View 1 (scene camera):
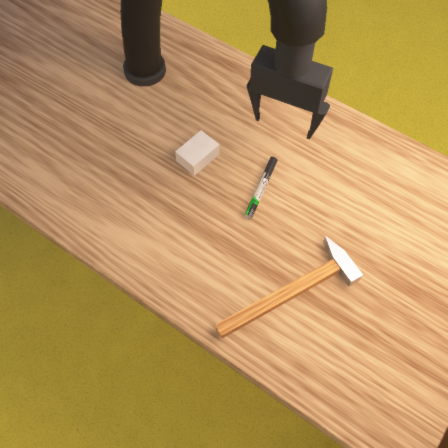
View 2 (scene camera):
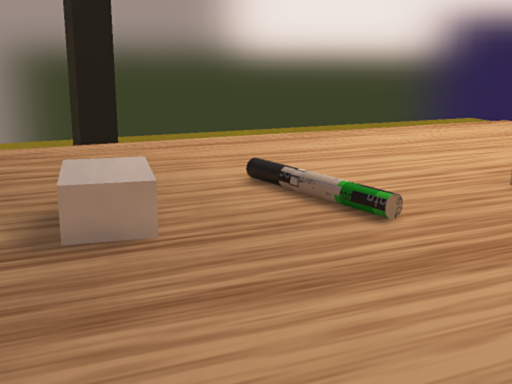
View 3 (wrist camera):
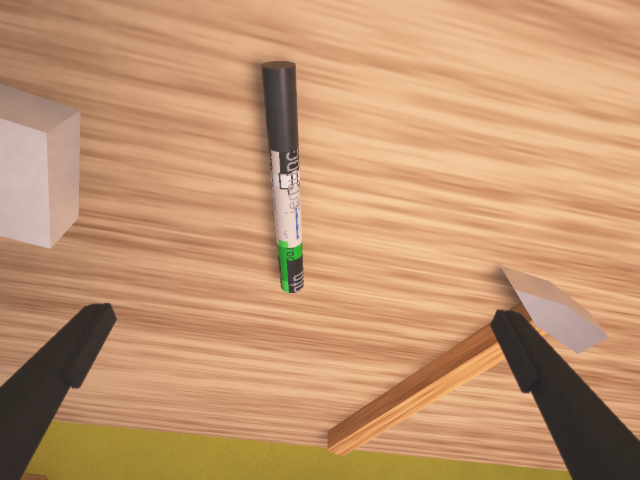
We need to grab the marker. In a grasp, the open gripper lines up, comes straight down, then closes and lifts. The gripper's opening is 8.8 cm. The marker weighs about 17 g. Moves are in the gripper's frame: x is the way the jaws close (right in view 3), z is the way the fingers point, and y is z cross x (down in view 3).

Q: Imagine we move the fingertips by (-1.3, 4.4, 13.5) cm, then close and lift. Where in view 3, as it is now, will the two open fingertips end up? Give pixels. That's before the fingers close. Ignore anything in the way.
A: (210, 189) and (362, 193)

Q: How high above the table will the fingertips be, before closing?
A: 0.5 cm

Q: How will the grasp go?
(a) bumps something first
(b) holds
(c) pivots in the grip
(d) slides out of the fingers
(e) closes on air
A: b

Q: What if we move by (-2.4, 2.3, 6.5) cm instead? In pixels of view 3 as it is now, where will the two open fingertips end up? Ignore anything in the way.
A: (139, 229) and (358, 234)

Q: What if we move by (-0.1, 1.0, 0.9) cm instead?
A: (135, 310) and (464, 316)

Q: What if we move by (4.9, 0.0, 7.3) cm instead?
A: (322, 172) and (546, 178)

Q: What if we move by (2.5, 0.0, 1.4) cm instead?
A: (234, 272) and (565, 279)
